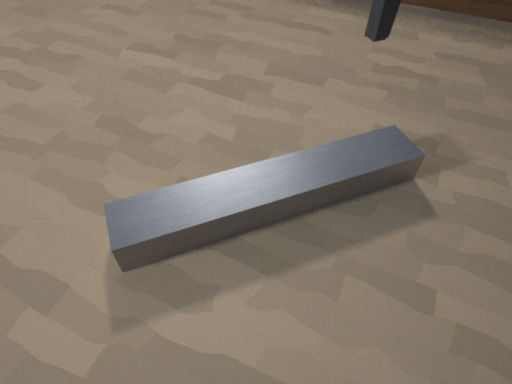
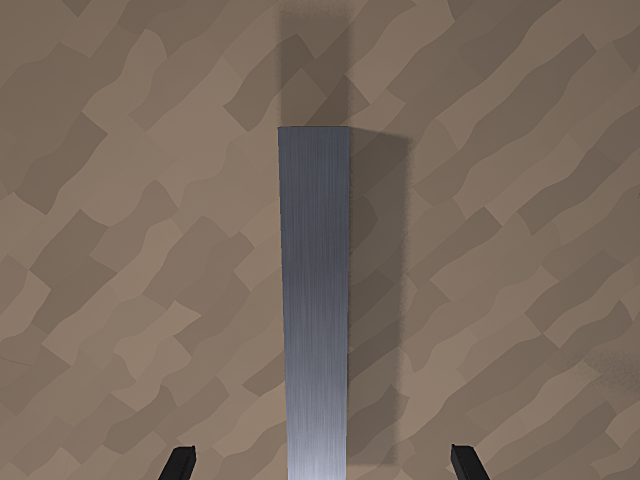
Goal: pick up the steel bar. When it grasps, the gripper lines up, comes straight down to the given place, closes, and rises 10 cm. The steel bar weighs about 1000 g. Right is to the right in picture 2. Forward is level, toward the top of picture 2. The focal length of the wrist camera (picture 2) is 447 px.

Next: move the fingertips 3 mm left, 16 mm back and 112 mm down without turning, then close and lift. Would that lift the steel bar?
Yes

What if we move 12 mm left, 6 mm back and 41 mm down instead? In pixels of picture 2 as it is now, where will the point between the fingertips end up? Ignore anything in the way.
(288, 384)

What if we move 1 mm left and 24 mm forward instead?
(321, 375)
